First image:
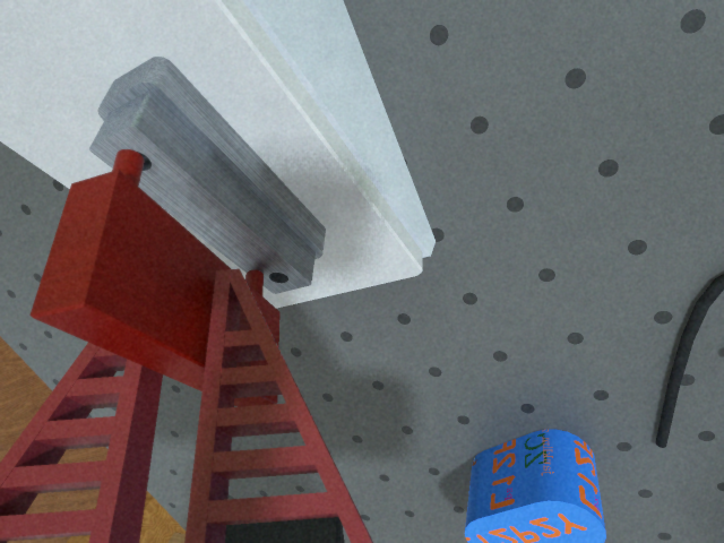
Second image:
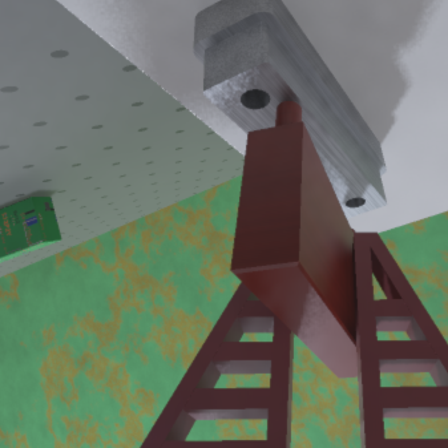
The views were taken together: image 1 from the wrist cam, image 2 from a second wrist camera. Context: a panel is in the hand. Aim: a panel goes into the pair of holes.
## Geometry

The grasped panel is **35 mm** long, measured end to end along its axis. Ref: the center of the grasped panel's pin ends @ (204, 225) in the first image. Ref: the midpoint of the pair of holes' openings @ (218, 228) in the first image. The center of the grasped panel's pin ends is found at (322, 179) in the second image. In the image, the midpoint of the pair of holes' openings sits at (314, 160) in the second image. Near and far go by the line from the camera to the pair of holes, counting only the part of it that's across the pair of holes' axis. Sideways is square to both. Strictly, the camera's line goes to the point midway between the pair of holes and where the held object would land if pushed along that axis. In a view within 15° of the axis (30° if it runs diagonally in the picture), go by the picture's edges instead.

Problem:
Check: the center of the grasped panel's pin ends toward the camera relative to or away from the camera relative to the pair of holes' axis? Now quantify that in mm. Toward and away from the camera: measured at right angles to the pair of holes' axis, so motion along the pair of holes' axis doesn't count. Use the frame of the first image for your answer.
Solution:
3 mm toward

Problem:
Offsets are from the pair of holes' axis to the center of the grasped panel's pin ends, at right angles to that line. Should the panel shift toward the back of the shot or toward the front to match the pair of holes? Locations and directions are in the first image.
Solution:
Toward the back

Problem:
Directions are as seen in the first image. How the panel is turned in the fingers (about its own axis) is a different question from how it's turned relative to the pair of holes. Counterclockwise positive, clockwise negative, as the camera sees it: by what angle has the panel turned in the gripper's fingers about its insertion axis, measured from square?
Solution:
15°

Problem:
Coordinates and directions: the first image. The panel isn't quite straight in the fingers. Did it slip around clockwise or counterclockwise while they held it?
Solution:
It slipped around counterclockwise, 15 degrees.

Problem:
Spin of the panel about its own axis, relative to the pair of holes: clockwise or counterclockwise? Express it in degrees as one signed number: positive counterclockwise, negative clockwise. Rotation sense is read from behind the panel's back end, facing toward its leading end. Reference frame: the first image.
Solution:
-11

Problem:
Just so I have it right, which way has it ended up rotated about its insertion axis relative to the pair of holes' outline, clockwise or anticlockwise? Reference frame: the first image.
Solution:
Clockwise

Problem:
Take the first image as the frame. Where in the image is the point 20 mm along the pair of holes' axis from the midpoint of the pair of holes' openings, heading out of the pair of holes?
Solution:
(197, 300)

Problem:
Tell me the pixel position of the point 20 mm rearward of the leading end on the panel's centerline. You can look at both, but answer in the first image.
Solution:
(194, 302)

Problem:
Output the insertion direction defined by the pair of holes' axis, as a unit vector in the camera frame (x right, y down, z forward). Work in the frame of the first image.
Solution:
[0.06, -0.83, 0.55]

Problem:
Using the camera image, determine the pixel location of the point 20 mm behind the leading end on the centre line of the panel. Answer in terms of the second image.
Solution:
(323, 261)

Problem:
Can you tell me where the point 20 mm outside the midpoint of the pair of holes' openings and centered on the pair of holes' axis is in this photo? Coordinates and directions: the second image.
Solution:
(326, 243)

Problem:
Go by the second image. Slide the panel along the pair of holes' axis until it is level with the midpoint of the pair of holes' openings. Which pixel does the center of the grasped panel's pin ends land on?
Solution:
(321, 170)

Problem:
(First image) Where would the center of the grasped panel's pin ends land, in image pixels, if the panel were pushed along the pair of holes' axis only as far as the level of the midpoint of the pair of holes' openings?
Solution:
(206, 216)

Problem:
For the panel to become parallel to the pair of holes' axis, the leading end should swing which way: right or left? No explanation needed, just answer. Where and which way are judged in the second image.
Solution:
left

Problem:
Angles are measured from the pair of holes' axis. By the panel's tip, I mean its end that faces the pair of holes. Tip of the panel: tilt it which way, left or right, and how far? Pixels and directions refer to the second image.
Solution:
7° to the left
